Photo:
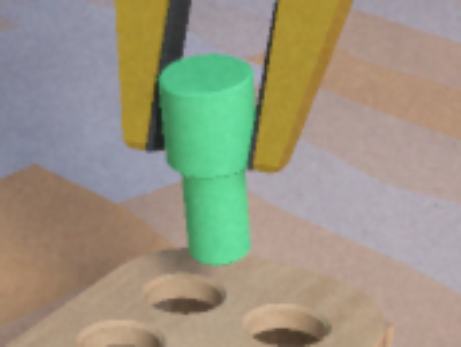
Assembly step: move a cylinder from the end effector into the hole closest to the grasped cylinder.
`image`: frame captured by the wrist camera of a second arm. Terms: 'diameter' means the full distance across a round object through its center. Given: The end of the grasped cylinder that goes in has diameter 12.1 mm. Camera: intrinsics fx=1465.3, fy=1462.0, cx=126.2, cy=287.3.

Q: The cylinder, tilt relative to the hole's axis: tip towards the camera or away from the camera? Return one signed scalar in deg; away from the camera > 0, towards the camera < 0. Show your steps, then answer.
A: If it were straight, the cylinder would be seen about 63° from end-on
It's seen about 58° from end-on
Its top leans 63 - 58 = 5° towards the camera, so its tip points away from the camera
Answer: 5
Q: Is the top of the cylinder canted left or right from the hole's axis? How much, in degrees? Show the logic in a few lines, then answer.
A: Tip at (219, 251)
30 mm back along its center line: (208, 113)
If it were straight, that would be at (224, 106)
The difference has a component of 16.3 px left
At about 5.43 px/mm, that's 16.3 / 5.43 = 3.0 mm
Its top leans asin(3.0 / 30) = 6° that way, so its tip points right
Answer: 6° left
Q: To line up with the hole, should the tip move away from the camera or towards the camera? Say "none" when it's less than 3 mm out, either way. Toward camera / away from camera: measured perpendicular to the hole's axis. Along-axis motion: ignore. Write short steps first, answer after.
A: Tip at (219, 251), hole at (184, 293)
Gap along the axis ≈ 8.5 mm
Pushed straight in, it lands at (218, 289)
Its miss has a component of 5.0 px away from the camera
Scale that way ≈ 2.41 px/mm
Offset = 5.0 / 2.41 = 2.1 mm
Answer: none
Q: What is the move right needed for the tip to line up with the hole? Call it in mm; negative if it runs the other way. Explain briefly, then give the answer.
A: Tip at (219, 251), hole at (184, 293)
Gap along the axis ≈ 8.5 mm
Pushed straight in, it lands at (218, 289)
Its miss has a component of 33.9 px right
Scale that way ≈ 5.08 px/mm
Offset = 33.9 / 5.08 = 6.7 mm
Answer: -6.7
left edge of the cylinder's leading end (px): (192, 252)
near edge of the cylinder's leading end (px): (219, 265)
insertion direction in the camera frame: [0.00, 0.88, 0.47]
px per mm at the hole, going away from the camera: 2.4
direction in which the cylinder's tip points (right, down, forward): [0.10, 0.83, 0.55]
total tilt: 8°
